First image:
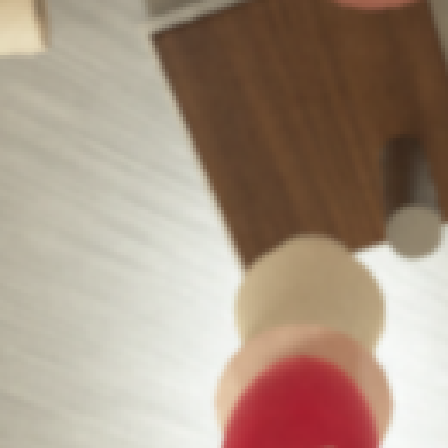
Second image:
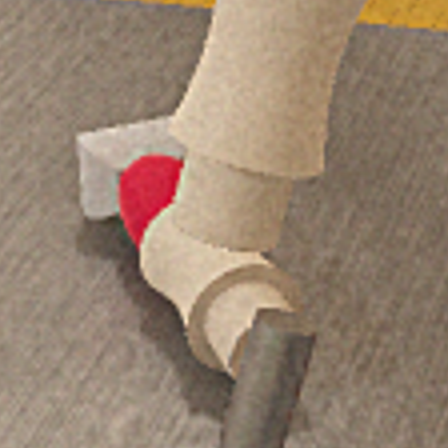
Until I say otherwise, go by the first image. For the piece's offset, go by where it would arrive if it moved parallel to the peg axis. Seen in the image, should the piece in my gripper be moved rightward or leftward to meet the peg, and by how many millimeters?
Rightward, 17.0 mm

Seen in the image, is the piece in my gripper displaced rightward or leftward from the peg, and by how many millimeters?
Leftward, 17.0 mm

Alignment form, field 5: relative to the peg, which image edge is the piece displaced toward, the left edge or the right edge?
Left edge

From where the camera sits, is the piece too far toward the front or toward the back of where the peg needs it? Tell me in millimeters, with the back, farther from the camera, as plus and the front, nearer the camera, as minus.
+5.2 mm
